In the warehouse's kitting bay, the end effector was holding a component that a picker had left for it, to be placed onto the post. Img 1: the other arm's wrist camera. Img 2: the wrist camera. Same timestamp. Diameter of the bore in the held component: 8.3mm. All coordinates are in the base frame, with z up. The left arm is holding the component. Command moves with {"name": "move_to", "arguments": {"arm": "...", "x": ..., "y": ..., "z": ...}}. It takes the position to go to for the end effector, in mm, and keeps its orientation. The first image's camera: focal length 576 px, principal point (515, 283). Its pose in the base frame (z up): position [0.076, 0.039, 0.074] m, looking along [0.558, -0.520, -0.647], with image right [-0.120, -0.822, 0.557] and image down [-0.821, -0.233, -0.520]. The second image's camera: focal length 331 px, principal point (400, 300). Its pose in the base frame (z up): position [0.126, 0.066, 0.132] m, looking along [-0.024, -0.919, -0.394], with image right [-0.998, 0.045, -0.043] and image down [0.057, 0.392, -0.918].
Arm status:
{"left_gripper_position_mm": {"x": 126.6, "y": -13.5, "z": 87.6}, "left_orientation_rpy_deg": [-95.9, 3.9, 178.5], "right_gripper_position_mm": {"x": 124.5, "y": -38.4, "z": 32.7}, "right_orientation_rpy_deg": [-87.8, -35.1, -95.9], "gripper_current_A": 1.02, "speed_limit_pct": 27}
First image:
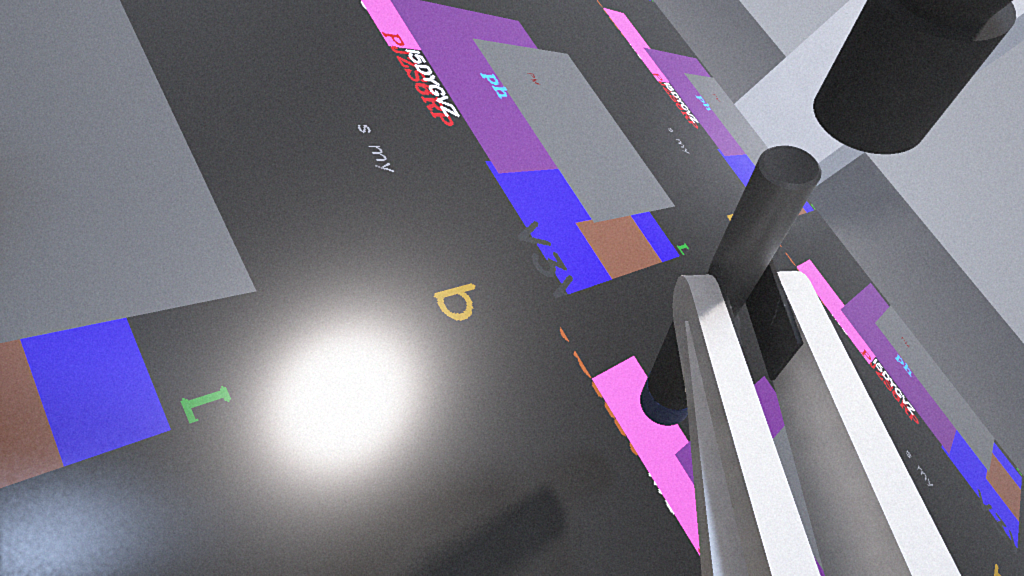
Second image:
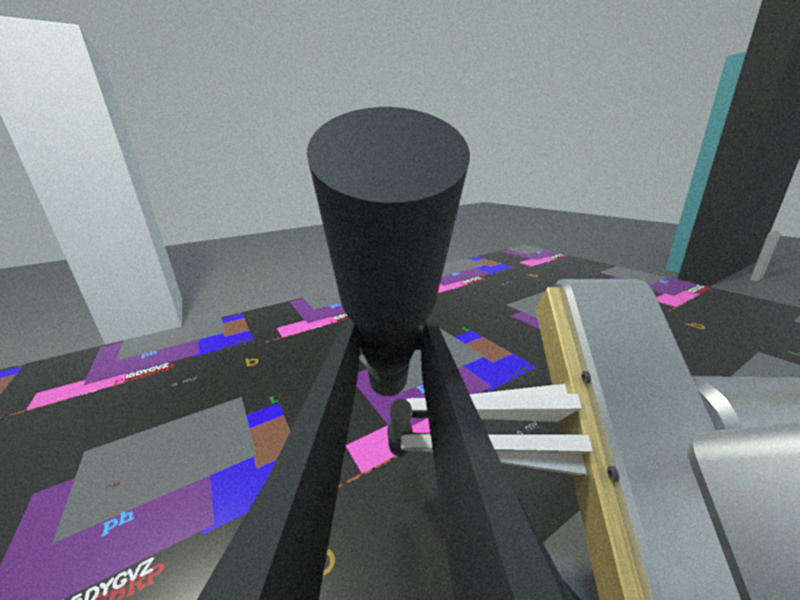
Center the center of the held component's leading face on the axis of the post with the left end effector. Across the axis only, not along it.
{"name": "move_to", "arguments": {"arm": "left", "x": 122.7, "y": -5.2, "z": 81.6}}

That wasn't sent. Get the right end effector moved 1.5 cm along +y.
{"name": "move_to", "arguments": {"arm": "right", "x": 124.5, "y": -23.4, "z": 32.7}}
